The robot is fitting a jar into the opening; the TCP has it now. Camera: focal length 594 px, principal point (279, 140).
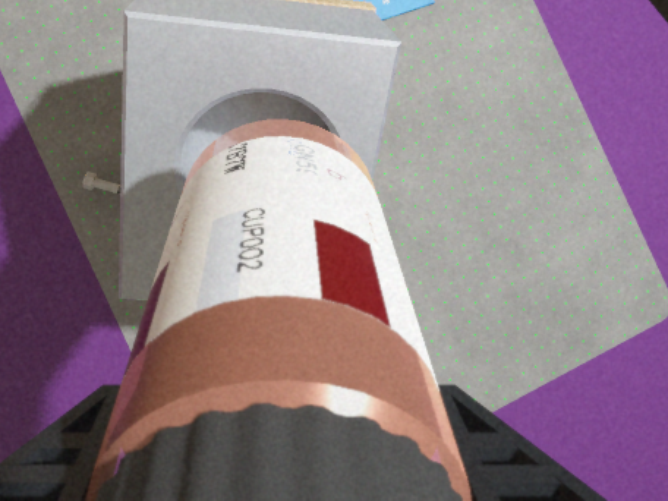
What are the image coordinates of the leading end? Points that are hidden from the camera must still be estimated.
(278, 205)

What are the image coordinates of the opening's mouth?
(260, 169)

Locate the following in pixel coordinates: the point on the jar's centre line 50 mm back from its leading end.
(278, 342)

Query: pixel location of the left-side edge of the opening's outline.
(180, 174)

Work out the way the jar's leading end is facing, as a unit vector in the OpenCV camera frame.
[0.00, -0.39, 0.92]

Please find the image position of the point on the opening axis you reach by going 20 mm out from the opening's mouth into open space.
(261, 200)

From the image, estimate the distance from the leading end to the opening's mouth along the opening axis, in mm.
38.7 mm

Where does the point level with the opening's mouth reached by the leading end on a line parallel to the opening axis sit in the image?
(273, 144)

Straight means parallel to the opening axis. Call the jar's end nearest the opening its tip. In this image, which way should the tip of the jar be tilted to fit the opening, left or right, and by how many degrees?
Left, 2 degrees

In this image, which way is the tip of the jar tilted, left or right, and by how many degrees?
Right, 2 degrees

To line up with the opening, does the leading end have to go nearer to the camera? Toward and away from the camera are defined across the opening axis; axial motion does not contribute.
no

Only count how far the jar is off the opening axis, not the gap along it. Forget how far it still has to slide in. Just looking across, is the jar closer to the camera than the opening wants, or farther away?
closer

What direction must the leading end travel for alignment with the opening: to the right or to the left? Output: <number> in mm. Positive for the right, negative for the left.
-4.8

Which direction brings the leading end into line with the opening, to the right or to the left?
left

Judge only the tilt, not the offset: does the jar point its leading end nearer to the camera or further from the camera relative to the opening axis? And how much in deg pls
further, 1°
